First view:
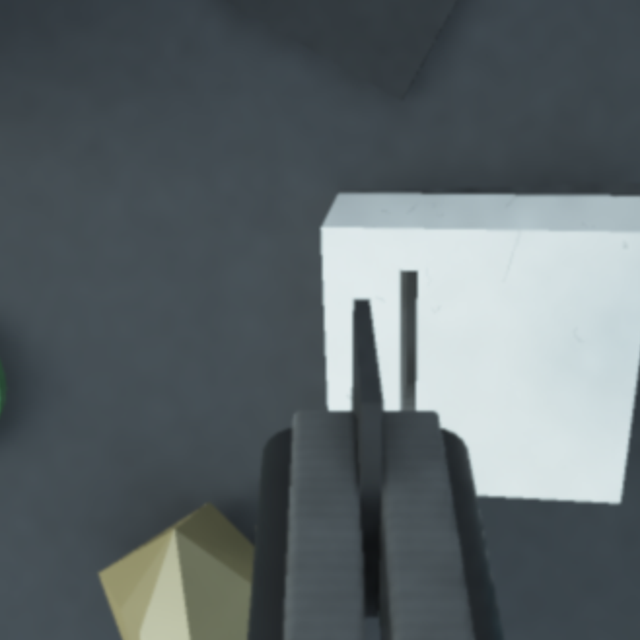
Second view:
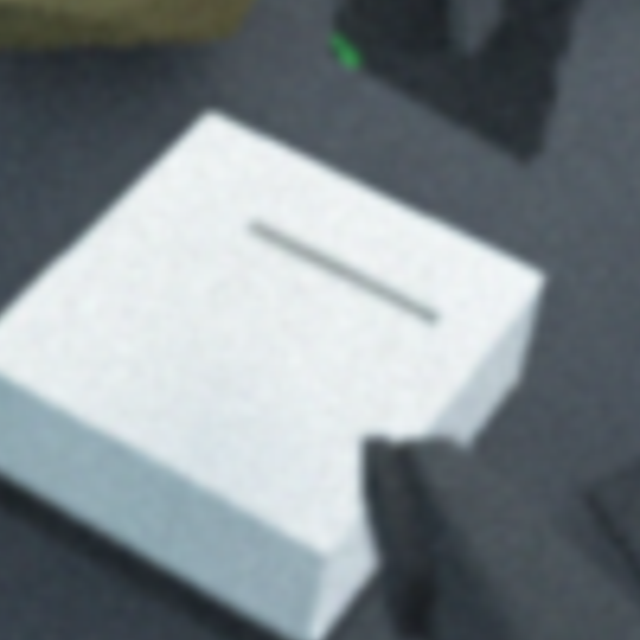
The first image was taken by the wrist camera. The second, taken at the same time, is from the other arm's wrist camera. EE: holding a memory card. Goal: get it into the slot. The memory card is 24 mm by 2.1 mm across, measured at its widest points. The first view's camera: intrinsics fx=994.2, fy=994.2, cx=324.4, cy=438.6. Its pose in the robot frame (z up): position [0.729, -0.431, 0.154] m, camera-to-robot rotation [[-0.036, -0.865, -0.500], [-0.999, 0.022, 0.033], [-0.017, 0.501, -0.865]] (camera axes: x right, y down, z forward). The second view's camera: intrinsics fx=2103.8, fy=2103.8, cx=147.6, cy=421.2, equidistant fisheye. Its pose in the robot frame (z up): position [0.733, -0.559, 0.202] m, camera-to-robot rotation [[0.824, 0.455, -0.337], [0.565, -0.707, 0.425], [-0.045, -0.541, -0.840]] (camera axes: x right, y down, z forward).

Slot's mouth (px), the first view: [408, 348]
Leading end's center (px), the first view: [359, 389]

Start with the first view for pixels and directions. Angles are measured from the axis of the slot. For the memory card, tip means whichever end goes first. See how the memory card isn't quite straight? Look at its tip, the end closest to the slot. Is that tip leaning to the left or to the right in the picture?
Left

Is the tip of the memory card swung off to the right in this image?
No.
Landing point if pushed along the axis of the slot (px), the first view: [381, 313]

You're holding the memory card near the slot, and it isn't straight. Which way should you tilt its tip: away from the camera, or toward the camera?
toward

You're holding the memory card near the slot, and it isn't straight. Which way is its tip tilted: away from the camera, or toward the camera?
away

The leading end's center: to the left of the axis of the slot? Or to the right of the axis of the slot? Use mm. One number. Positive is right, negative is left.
-5
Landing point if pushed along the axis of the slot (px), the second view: [404, 271]
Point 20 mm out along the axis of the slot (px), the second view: [362, 136]
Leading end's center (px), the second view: [434, 104]
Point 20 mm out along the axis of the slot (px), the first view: [395, 411]
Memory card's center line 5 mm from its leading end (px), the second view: [440, 73]

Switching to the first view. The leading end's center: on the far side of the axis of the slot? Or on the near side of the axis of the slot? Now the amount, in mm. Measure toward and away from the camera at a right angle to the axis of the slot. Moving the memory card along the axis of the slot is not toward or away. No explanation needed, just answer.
Near side, 5 mm

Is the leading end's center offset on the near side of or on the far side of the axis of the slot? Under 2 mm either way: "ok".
Near side
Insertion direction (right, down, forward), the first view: [0.16, -0.50, 0.85]
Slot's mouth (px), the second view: [342, 271]
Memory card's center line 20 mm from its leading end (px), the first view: [365, 461]

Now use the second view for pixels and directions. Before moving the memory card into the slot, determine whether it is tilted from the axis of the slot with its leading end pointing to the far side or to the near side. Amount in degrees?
Far side, 10 degrees

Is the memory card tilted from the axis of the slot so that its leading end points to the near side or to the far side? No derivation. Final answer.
Far side
